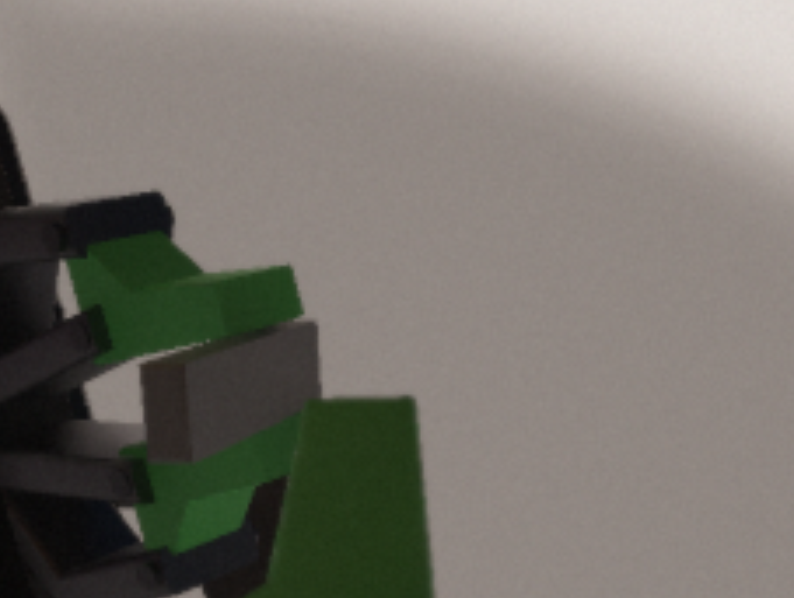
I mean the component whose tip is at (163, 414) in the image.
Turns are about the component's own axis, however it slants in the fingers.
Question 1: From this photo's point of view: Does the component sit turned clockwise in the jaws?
yes
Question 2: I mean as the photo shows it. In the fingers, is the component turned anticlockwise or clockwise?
clockwise
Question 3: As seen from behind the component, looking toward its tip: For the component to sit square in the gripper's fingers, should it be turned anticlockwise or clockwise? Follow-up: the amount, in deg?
11.6° clockwise
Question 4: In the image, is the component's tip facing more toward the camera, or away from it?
toward
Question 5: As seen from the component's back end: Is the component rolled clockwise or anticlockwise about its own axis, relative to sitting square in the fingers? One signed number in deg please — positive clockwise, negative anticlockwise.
-11.6
